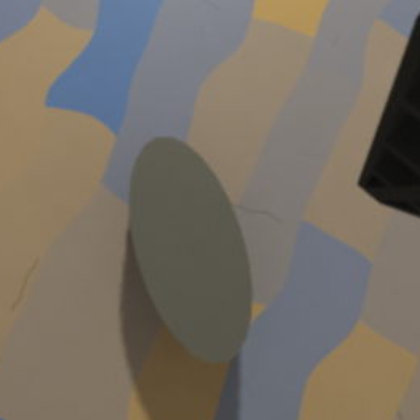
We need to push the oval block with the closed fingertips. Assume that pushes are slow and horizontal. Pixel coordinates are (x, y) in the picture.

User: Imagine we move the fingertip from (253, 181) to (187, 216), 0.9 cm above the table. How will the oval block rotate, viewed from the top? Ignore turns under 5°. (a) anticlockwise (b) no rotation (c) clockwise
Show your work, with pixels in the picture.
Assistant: In the picture, it goes mostly left.
The center of mass is at (186, 242).
The push's line passes above the center of mass.
Pushing left, above the center of mass, turns it counterclockwise.
Answer: a
